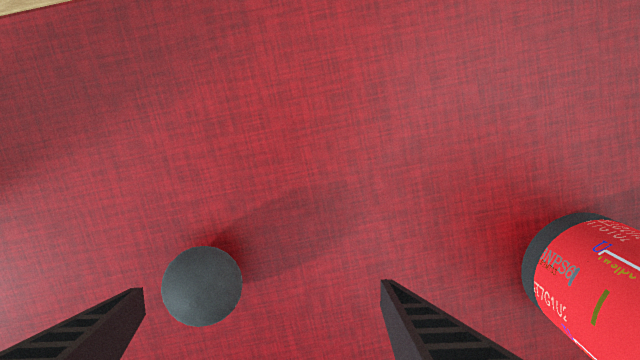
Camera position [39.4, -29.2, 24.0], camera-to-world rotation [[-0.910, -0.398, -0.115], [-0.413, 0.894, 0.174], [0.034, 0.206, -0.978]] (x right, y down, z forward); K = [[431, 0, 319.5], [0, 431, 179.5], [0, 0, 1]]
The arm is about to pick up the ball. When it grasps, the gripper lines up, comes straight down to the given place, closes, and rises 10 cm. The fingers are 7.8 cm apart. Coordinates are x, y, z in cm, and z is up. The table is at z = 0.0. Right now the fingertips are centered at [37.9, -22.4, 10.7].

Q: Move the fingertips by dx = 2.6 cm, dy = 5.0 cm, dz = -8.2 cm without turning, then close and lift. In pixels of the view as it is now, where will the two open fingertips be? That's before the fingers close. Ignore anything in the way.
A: [122, 288] and [270, 283]

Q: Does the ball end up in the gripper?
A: Yes

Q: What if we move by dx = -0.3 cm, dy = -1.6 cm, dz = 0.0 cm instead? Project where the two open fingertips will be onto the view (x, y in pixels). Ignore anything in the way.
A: [170, 261] and [410, 254]

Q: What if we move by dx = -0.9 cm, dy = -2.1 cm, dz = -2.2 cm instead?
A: [209, 233] and [417, 227]

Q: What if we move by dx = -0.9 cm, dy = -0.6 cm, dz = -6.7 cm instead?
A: [217, 231] and [378, 226]

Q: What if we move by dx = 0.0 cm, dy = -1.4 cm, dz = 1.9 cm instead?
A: [135, 291] and [410, 281]

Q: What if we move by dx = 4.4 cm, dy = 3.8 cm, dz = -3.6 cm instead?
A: [41, 298] and [231, 292]

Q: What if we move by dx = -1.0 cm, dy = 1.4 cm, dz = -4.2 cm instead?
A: [191, 289] and [371, 283]

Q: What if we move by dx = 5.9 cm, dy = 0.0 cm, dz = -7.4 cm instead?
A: [83, 182] and [246, 178]

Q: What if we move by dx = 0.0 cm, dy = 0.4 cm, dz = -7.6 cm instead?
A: [196, 235] and [351, 230]
